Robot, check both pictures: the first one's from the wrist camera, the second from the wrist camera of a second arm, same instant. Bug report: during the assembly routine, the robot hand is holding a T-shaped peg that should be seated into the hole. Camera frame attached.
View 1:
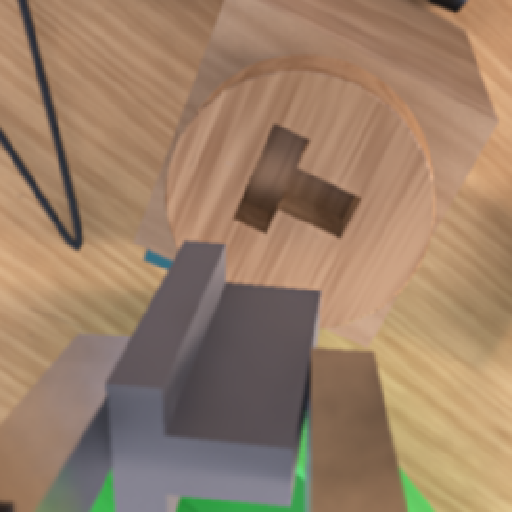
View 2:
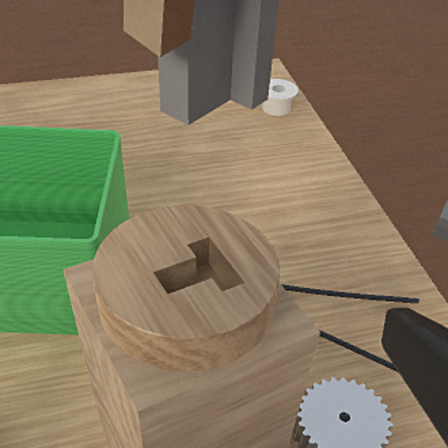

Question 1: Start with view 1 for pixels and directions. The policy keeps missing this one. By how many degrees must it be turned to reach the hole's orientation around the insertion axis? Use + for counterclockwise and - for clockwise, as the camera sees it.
-21°

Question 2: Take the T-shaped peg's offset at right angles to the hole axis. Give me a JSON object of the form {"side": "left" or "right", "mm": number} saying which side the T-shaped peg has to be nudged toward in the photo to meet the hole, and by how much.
{"side": "right", "mm": 3}
